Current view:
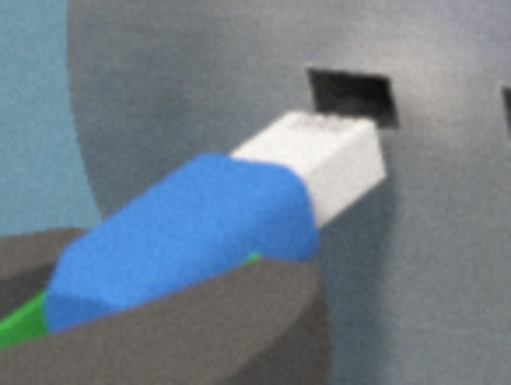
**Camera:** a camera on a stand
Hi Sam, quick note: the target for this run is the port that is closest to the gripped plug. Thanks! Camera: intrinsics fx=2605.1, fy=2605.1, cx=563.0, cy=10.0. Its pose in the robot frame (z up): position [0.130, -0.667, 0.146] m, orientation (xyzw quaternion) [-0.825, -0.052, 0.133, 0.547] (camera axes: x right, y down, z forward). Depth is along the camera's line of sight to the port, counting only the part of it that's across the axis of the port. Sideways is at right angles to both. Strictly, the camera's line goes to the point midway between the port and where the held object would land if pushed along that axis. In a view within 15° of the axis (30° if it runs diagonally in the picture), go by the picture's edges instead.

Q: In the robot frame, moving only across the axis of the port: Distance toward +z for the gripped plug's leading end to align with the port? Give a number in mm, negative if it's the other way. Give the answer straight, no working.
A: 3.7
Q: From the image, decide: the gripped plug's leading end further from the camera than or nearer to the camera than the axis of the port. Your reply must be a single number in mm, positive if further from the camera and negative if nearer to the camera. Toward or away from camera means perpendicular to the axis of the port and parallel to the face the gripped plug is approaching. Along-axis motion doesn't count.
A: 2.1
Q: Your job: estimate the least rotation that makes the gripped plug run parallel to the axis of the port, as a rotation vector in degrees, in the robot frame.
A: [0, 0, 0]
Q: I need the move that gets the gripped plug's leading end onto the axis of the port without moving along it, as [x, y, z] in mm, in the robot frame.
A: [0.1, 0.0, 3.7]
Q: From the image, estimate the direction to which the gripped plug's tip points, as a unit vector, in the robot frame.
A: [0.31, 0.95, 0.00]
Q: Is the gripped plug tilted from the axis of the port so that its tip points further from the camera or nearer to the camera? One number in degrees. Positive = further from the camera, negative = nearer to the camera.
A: 0.4
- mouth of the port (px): x=353, y=98
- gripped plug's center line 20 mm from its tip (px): x=229, y=224
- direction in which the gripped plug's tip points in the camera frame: [0.51, -0.39, 0.76]
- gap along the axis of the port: 3.9 mm
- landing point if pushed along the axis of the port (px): x=359, y=128
